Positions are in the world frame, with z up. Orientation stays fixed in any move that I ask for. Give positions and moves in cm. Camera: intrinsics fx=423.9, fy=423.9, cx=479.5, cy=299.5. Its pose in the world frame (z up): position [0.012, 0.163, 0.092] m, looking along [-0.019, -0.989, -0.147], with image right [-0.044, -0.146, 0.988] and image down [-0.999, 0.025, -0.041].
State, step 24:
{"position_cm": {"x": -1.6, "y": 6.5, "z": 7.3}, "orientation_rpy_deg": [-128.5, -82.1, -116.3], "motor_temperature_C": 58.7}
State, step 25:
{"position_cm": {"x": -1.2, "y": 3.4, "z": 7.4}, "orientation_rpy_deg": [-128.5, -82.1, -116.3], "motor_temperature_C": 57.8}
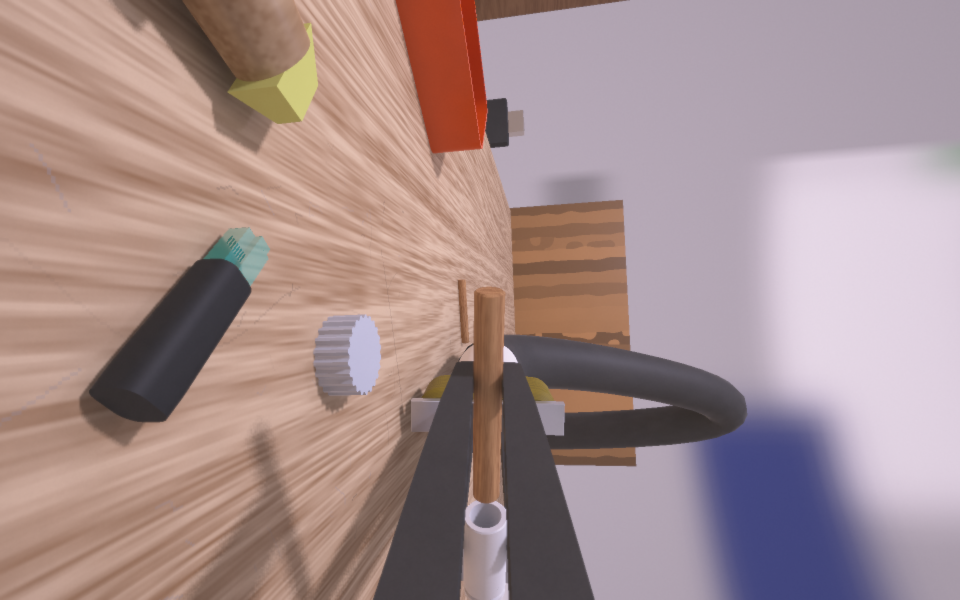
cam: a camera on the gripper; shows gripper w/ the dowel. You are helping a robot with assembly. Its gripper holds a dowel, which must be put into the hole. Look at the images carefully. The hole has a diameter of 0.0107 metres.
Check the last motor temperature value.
57.8 C
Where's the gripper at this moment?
{"x": -1.2, "y": 3.4, "z": 7.4}
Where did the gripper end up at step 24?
{"x": -1.6, "y": 6.5, "z": 7.3}
